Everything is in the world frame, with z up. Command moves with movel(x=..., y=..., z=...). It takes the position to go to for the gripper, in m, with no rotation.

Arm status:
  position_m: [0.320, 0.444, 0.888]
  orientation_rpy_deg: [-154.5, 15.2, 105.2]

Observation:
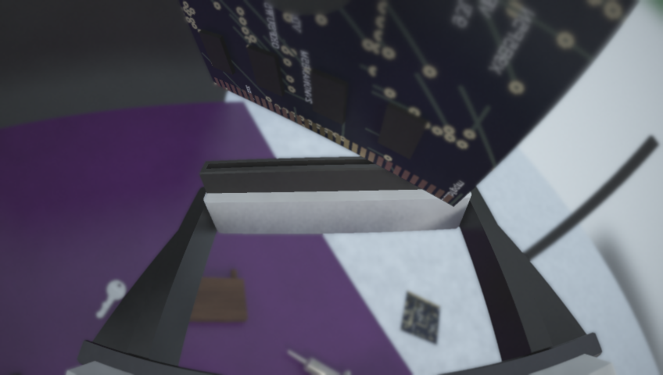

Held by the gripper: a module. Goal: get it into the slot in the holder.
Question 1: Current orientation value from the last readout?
[-154.5, 15.2, 105.2]

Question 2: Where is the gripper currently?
[0.320, 0.444, 0.888]
